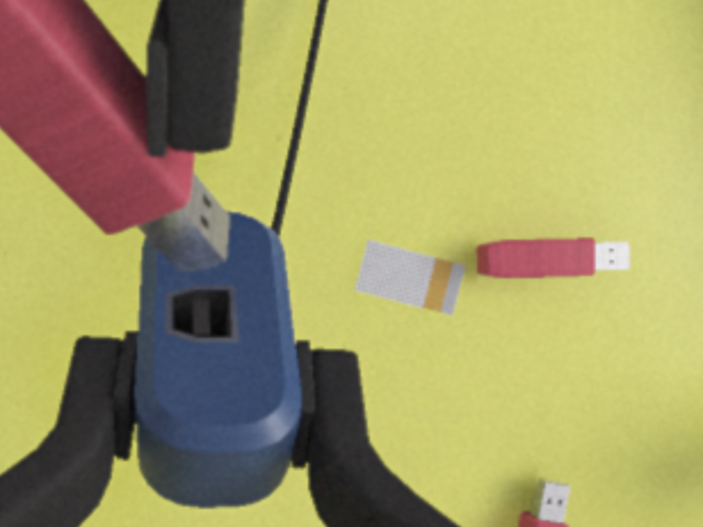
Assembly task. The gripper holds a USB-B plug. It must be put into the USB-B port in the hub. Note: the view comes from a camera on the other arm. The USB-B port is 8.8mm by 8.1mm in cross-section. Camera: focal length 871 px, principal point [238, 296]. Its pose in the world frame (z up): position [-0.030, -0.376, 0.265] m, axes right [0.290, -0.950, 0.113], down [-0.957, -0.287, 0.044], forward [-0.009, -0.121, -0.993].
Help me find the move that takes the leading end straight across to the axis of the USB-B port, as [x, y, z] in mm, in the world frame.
[-1.4, -0.2, 1.4]
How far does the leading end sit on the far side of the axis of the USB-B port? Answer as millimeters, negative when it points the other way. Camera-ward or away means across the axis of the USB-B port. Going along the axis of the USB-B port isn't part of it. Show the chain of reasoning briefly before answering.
Leading end at [205, 248], USB-B port at [201, 313]
Gap along the axis ≈ 10.4 mm
Pushed straight in, it lands at [202, 302]
Its miss has a component of 10.8 px further from the camera
Scale that way ≈ 5.32 px/mm
Offset = 10.8 / 5.32 = 2.0 mm
Answer: 2.0
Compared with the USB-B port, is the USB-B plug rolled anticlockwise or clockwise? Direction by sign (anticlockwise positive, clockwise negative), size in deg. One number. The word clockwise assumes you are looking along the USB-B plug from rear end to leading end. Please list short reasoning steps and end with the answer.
Across its leading end, its midline runs from [181, 256] to [229, 239]
Matched to the USB-B port, that would run from [181, 258] to [229, 237]
So it's rolled about 7° clockwise
Answer: -7
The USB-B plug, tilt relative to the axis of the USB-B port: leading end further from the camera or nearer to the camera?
further
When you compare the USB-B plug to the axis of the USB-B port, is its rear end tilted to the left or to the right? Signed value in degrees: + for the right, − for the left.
-34
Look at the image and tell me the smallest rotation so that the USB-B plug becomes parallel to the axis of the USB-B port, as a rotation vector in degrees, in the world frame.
[23, 7, -24]
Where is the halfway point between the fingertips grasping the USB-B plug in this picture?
[56, 115]
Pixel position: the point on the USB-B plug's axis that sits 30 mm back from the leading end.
[58, 82]
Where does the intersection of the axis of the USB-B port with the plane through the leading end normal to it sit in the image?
[204, 258]
